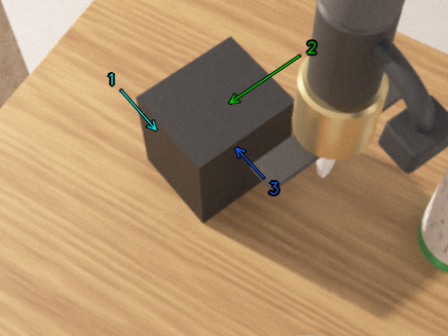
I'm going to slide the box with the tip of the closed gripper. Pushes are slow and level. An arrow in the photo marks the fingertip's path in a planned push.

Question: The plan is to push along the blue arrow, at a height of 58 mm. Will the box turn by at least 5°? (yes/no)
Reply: no
